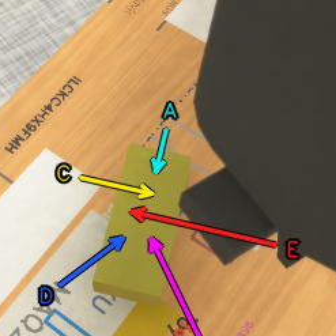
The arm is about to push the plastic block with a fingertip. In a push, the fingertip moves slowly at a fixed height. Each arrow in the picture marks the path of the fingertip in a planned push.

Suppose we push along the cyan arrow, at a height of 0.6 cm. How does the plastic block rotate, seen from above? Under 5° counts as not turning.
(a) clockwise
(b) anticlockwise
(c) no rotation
c
